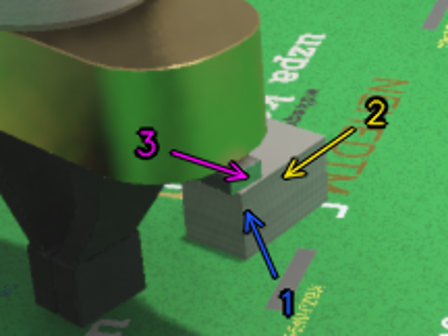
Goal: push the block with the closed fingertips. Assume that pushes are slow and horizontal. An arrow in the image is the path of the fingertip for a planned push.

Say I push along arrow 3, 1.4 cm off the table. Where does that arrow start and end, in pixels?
From (172, 152) to (245, 176)

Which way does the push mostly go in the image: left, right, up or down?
right

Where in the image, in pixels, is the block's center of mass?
(256, 186)

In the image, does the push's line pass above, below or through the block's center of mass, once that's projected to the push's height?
Through it

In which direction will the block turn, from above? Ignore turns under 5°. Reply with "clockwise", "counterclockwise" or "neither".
neither
